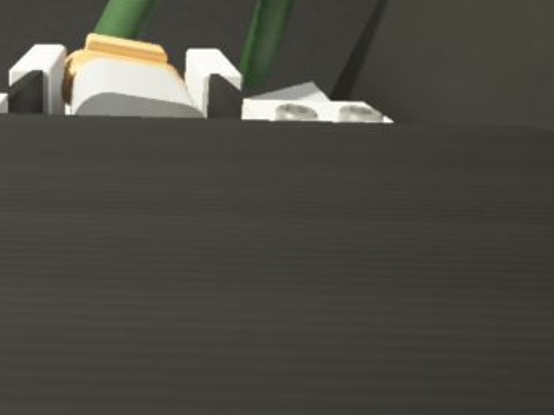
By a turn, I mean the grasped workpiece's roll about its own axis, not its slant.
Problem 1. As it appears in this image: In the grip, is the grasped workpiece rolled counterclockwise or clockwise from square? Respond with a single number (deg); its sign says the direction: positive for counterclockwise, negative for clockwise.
-10

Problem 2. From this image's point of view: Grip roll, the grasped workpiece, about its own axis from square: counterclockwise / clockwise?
clockwise
